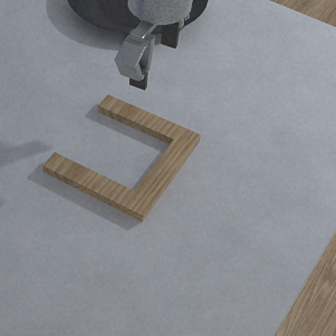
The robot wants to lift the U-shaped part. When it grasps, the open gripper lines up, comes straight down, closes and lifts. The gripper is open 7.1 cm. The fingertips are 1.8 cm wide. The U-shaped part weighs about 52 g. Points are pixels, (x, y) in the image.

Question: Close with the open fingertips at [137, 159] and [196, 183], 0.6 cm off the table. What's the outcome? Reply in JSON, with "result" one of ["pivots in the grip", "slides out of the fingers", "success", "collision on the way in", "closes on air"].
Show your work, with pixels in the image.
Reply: Way in: clear.
The fingers overlap it by 0.5 cm from their tips.
Width at the pads: 2.3 cm
Once gripped, the pads press on it head-on.
Weight: about 52 g
Center of mass: [134, 157], 3.8 cm horizontally from the middle of where it's gripped
The pads can hold that.
Answer: {"result": "success"}
